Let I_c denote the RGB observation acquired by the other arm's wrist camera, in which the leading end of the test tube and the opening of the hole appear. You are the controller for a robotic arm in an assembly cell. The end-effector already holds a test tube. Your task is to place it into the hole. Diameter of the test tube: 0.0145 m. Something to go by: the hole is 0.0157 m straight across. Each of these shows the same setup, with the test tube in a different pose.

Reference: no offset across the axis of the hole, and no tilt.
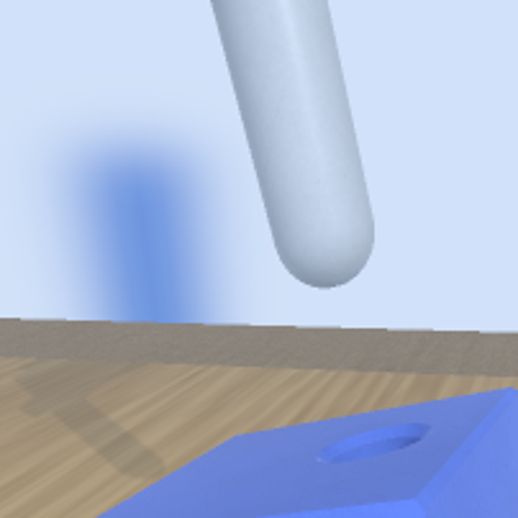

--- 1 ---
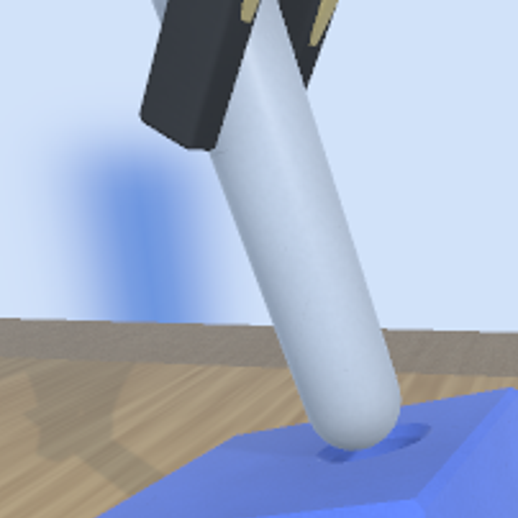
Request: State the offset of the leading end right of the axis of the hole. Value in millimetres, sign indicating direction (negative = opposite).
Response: -1
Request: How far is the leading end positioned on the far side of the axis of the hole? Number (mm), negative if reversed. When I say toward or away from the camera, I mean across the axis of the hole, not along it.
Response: -3
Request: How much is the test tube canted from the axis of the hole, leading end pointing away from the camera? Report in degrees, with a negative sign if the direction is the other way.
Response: 2
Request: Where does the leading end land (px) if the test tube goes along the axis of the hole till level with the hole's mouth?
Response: (368, 447)

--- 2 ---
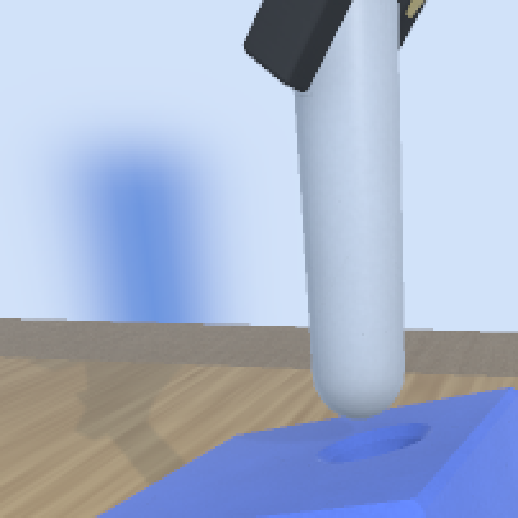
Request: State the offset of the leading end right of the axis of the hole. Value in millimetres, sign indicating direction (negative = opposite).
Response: -1
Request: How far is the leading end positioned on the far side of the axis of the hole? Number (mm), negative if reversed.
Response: 3
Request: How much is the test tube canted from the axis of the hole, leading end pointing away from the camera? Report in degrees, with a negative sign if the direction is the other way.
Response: -1
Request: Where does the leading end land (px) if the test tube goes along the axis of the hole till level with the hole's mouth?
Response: (365, 440)

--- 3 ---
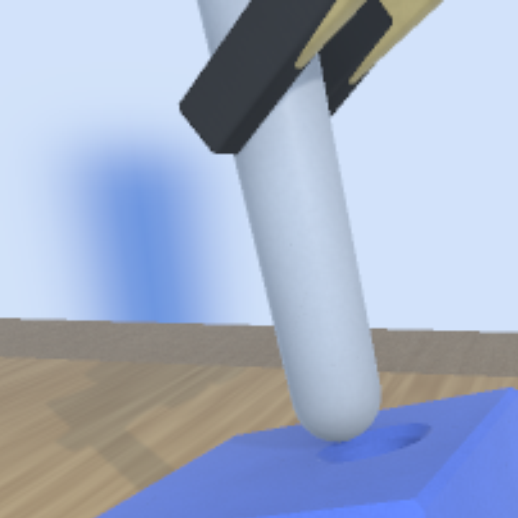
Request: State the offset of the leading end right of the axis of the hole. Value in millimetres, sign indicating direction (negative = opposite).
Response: -4
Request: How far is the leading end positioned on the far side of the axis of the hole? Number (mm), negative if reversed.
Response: 6
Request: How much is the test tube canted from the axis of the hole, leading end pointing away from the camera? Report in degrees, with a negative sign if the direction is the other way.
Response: 1
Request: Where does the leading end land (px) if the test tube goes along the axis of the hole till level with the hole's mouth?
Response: (346, 441)
